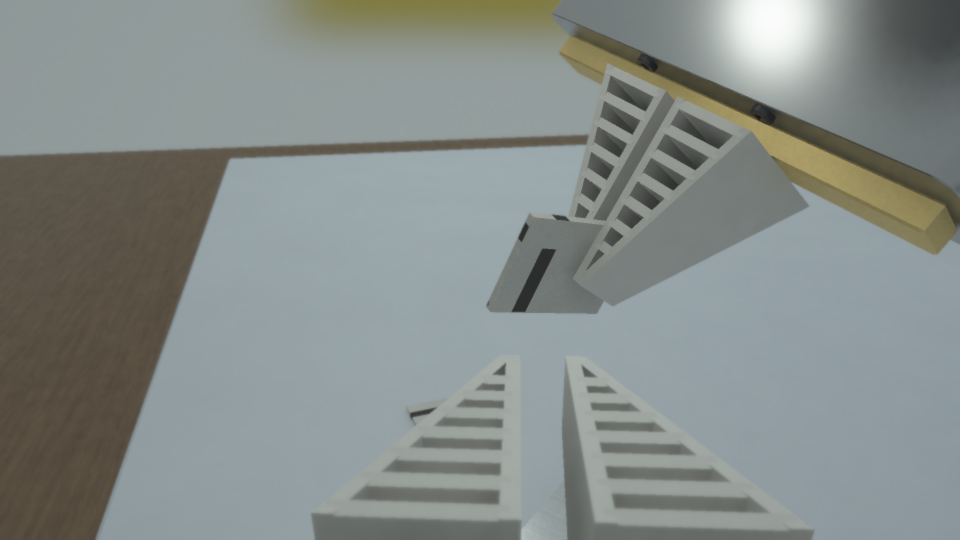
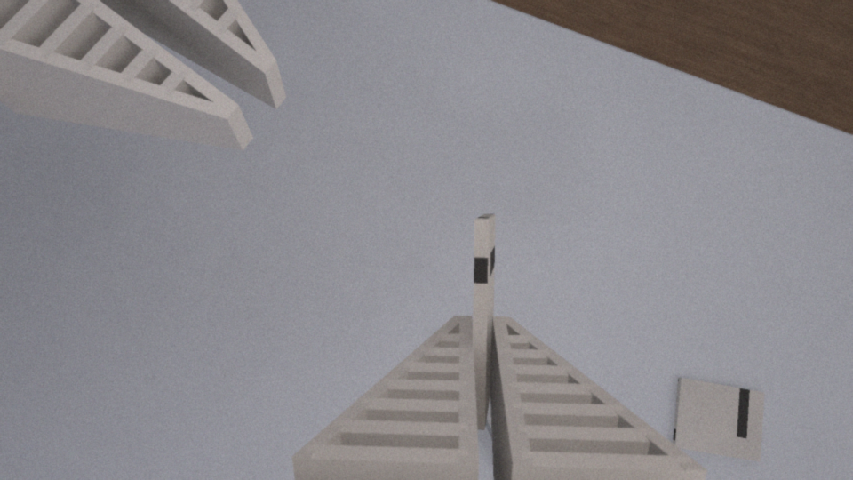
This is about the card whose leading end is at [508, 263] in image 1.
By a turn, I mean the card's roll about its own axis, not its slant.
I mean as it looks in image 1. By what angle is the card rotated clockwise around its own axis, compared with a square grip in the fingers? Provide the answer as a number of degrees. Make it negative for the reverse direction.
5.6

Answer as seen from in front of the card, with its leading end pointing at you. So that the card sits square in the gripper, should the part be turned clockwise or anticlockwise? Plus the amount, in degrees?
anticlockwise, 5.6°
